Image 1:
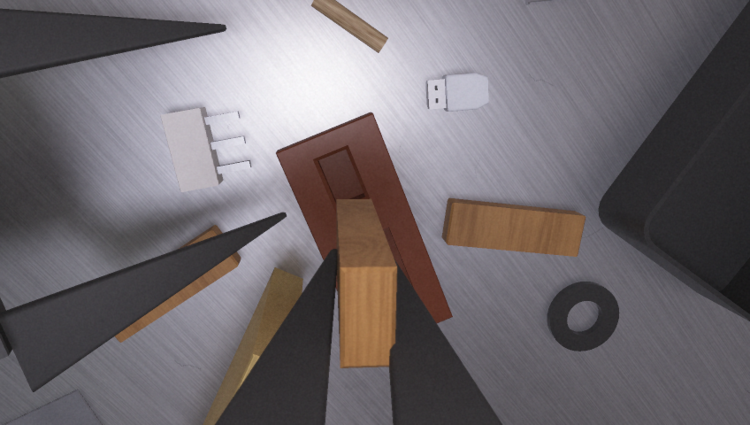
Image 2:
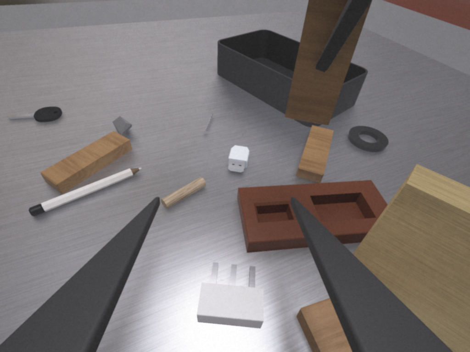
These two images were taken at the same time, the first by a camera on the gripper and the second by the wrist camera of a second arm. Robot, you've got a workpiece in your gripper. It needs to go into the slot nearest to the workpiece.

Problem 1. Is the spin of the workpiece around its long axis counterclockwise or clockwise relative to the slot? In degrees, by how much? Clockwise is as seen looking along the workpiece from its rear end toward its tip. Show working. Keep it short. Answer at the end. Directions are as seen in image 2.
Across its tip, its midline runs from (287, 112) to (326, 120)
Matched to the slot, that would run from (288, 117) to (325, 115)
So it's rolled about 23° clockwise
=> clockwise, 23 degrees
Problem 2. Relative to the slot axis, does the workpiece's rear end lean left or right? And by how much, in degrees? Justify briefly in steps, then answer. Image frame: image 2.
Tip at (306, 116)
50 mm back along its center line: (335, 10)
If it were straight, that would be at (336, 9)
The difference has a component of 0.7 px left
At about 2.56 px/mm, that's 0.7 / 2.56 = 0.3 mm
Its rear end leans asin(0.3 / 50) = 0° that way
=> 0 degrees
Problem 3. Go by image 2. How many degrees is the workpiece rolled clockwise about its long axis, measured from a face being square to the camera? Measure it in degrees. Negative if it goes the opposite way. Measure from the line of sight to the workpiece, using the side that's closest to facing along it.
-4
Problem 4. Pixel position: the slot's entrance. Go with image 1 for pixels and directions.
(341, 179)
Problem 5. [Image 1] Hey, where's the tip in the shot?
(353, 230)
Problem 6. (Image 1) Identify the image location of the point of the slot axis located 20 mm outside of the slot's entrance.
(343, 187)
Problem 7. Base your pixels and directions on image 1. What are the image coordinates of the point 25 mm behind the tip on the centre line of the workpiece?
(357, 252)
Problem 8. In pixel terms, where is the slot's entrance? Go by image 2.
(275, 211)
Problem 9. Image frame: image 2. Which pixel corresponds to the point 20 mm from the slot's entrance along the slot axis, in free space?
(279, 193)
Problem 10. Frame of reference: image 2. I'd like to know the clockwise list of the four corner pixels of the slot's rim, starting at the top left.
(256, 204), (289, 202), (294, 218), (260, 220)
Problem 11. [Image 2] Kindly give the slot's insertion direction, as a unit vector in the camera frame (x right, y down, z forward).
[-0.06, 0.71, 0.71]
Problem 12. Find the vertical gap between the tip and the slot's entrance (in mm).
82.3 mm
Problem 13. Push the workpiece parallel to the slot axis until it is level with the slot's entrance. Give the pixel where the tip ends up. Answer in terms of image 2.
(280, 211)
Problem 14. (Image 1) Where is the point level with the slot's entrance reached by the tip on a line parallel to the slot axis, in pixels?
(343, 187)
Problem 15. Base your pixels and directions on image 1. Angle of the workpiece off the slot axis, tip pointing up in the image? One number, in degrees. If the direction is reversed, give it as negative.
0
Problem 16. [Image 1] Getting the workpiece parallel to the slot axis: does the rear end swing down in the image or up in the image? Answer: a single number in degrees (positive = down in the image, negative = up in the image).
0
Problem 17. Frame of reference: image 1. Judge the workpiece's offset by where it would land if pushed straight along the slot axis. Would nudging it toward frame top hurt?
No
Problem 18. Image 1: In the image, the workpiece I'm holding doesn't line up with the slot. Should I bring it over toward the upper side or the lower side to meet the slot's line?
upper
